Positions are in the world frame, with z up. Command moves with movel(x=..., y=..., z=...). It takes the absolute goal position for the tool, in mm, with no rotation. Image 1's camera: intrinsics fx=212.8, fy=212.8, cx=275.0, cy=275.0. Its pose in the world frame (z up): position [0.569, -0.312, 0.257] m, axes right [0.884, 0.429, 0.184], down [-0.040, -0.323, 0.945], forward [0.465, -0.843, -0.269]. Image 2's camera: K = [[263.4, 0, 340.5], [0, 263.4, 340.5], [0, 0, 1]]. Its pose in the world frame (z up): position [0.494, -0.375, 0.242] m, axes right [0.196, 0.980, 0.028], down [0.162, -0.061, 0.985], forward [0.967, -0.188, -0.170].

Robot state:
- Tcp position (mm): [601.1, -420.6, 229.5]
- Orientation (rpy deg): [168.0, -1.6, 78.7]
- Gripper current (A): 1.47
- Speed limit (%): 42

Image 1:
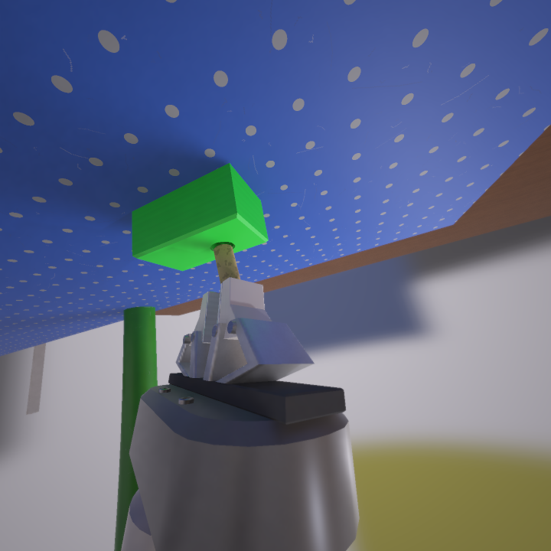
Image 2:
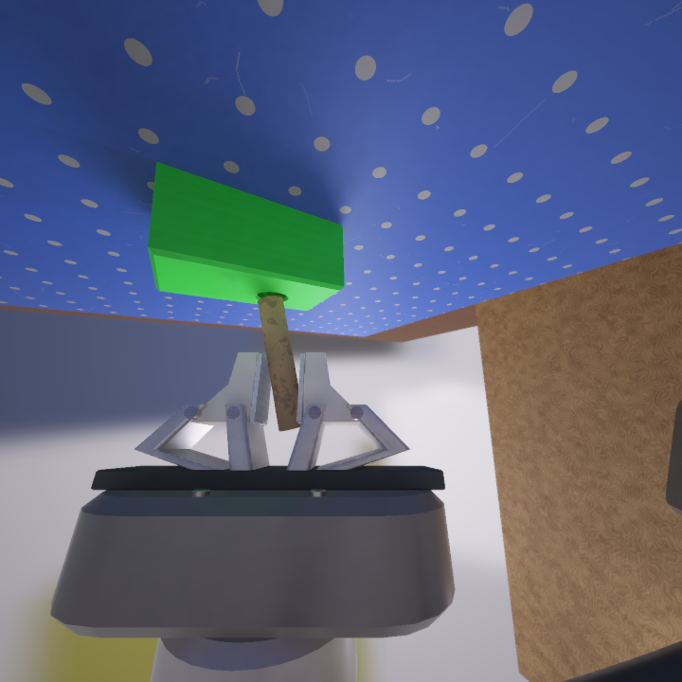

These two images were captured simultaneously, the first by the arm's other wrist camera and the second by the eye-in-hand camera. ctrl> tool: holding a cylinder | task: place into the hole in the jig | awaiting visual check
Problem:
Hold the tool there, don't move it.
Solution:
movel(x=601.1, y=-420.6, z=229.5)
